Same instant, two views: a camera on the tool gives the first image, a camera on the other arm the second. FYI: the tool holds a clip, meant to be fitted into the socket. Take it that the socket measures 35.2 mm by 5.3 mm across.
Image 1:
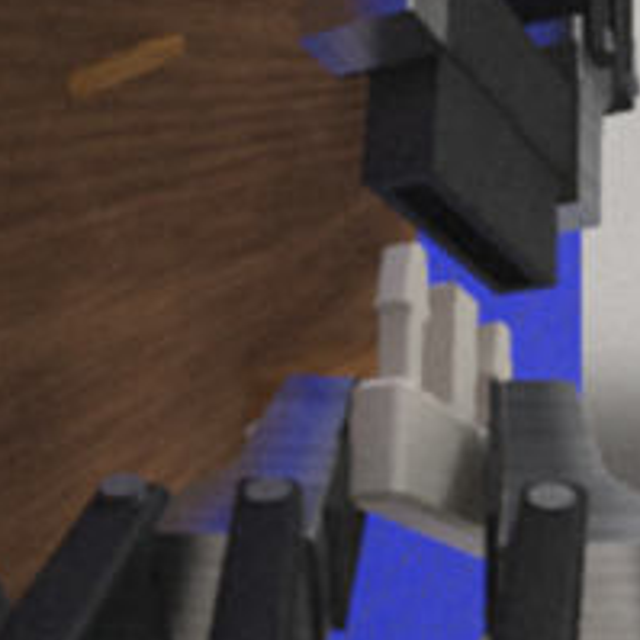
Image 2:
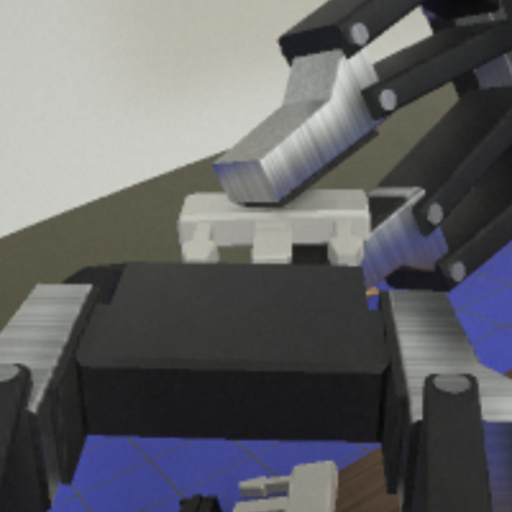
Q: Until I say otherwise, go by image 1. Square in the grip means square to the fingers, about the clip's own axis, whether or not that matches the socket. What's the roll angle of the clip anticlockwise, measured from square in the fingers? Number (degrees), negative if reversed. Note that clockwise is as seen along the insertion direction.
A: 22

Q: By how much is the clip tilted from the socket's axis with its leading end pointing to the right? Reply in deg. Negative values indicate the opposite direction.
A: 0

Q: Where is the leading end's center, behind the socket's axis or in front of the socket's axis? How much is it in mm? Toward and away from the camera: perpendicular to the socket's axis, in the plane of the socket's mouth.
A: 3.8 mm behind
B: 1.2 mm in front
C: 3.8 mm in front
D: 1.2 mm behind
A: C

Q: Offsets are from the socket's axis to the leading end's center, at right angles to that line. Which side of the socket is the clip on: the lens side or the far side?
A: the lens side

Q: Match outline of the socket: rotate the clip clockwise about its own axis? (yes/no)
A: no

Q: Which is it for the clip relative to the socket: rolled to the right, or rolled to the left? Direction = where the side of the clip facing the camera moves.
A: right

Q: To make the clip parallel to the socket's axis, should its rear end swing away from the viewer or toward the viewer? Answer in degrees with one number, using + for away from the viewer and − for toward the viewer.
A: 0

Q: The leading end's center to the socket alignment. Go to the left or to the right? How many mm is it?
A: right, 2.0 mm

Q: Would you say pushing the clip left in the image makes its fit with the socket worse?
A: Yes
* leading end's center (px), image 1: (451, 292)
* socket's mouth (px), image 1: (468, 240)
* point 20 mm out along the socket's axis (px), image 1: (463, 381)
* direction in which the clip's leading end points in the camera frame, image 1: [0.01, -0.96, 0.29]
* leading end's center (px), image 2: (271, 267)
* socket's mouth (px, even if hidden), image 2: (244, 289)
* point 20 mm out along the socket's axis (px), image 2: (250, 244)
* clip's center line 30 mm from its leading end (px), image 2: (275, 208)
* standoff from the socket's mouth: 9.2 mm
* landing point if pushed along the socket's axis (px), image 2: (269, 289)
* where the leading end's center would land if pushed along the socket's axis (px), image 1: (453, 228)

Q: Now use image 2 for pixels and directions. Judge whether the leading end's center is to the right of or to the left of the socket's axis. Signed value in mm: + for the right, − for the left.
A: 4.3
